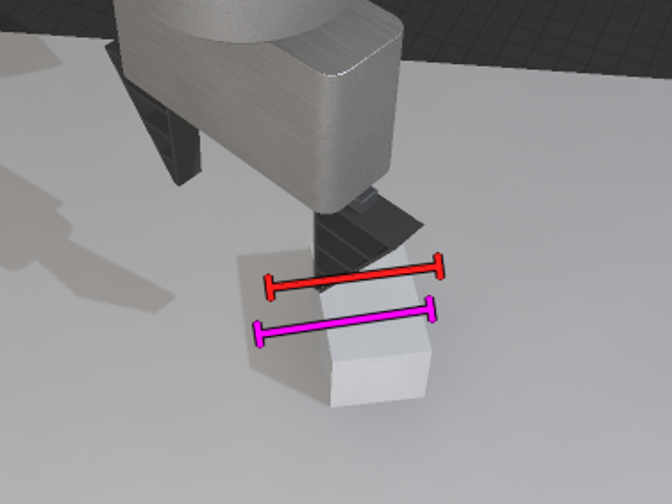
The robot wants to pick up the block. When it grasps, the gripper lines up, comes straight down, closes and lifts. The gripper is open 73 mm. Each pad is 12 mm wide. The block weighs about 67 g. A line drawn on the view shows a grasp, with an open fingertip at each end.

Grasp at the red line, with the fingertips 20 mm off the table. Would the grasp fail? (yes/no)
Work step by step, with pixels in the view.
Open fingertips: [269, 287] and [439, 266]
Way in: clear.
The fingers overlap it by 12 mm from their tips.
Width at the pads: 38 mm
Once gripped, the pads press on it head-on.
Weight: about 67 g
Center of mass: [366, 319], 20 mm horizontally from the middle of where it's gripped
The pads can hold that.
Answer: no
